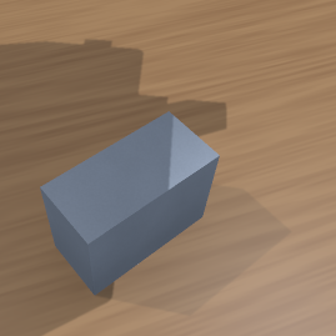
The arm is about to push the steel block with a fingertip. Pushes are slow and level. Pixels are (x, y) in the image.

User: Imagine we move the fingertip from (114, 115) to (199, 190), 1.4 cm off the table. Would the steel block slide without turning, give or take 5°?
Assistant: No
